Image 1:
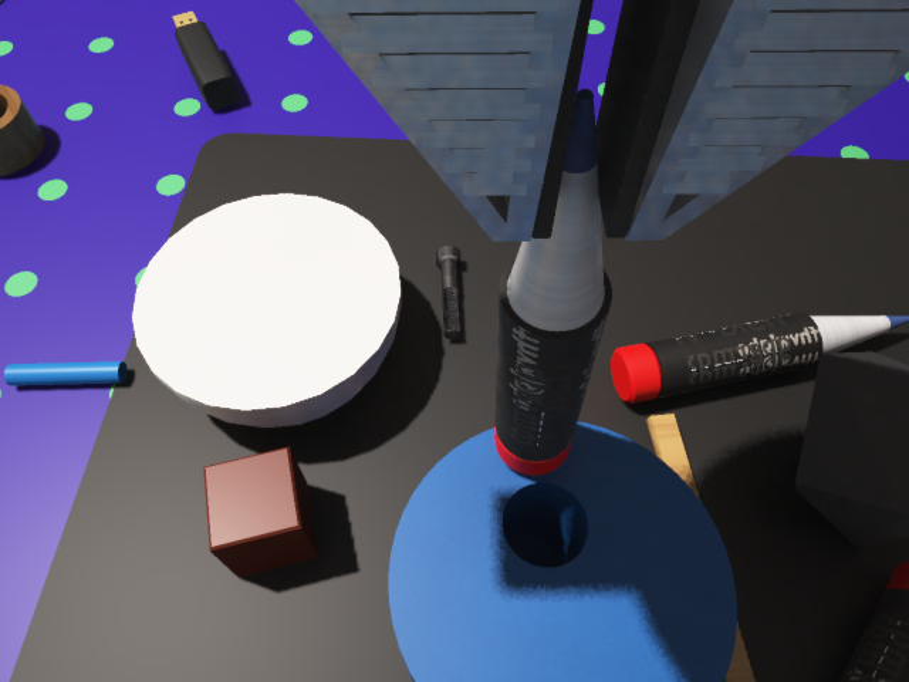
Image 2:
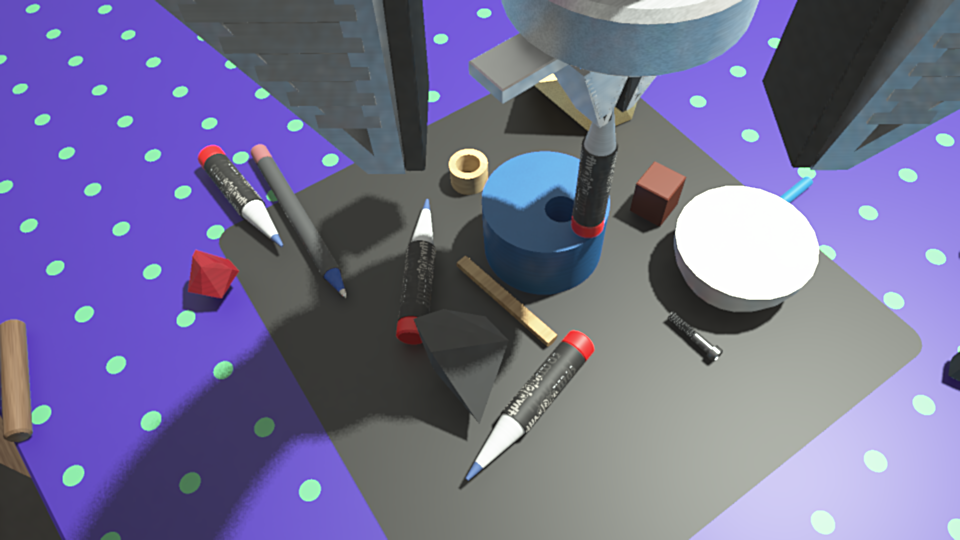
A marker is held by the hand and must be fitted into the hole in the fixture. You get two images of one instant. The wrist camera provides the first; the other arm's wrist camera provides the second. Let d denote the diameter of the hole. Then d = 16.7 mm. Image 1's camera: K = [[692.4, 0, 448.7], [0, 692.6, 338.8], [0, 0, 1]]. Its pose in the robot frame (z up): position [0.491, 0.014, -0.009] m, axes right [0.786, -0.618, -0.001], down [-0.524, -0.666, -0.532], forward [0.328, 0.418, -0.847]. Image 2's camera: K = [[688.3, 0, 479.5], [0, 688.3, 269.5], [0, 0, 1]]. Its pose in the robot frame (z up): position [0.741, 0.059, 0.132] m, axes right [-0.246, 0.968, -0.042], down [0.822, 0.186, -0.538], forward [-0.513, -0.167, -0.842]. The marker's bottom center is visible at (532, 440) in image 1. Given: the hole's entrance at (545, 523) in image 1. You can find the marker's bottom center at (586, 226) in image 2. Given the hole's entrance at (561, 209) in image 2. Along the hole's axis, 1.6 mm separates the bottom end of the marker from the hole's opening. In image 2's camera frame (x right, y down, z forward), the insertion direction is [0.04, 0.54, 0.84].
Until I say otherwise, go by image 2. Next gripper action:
Swing the marker's upper end 3.1° towards the camera, pivoting on its bottom. Move the marker 13.3 mm left and 10.2 mm away from the camera. Then guide it straight in.
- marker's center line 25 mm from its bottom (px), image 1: (540, 386)
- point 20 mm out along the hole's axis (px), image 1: (558, 487)
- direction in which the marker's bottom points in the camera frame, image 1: [0.05, 0.50, 0.86]
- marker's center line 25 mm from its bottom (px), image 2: (592, 191)
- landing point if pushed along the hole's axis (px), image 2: (586, 228)
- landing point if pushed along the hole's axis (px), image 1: (531, 443)
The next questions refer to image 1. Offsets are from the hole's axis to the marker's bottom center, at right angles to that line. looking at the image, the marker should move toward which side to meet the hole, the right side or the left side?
the right side
